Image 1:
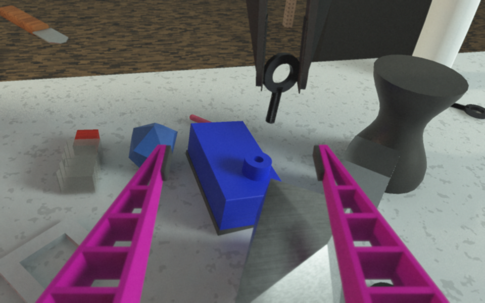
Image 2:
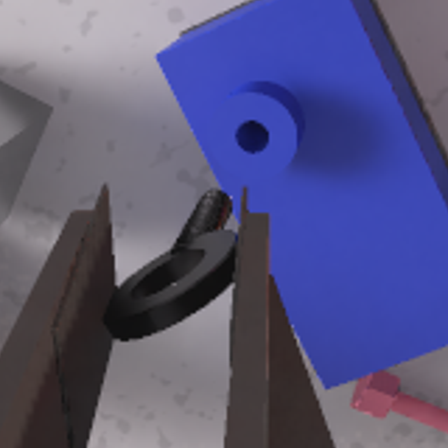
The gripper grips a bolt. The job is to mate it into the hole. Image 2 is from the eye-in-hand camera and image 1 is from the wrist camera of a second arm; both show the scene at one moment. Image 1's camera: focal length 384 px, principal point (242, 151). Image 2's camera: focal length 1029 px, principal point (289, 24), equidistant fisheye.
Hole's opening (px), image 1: (258, 159)
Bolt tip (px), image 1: (270, 121)
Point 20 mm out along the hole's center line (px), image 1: (264, 133)
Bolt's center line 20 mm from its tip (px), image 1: (277, 91)
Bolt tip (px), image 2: (216, 204)
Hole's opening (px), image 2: (252, 137)
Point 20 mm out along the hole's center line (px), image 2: (232, 167)
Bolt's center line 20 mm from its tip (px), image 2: (190, 251)
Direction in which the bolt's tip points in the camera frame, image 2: [0.13, -0.21, 0.97]
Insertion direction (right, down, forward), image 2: [0.14, -0.16, 0.98]
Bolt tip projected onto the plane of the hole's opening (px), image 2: (244, 161)
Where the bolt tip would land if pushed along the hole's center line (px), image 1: (261, 155)

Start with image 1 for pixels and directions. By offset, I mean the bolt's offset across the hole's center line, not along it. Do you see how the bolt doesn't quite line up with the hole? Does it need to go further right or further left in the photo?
It needs to go further left.

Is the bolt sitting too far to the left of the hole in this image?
No

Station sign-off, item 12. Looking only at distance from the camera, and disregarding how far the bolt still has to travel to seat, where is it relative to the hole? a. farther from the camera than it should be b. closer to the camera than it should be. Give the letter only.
a

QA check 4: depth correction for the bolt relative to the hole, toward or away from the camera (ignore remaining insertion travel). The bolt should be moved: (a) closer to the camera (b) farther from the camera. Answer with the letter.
a

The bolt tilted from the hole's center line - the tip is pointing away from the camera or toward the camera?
Toward

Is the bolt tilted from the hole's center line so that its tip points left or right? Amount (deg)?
1° right

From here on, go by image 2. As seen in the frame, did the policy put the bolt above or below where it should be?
Below

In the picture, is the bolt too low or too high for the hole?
It's too low in the picture.

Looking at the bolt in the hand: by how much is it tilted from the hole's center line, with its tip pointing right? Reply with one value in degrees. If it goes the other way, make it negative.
0

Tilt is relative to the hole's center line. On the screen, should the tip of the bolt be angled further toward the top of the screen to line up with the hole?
No

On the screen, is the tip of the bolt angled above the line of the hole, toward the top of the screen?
Yes
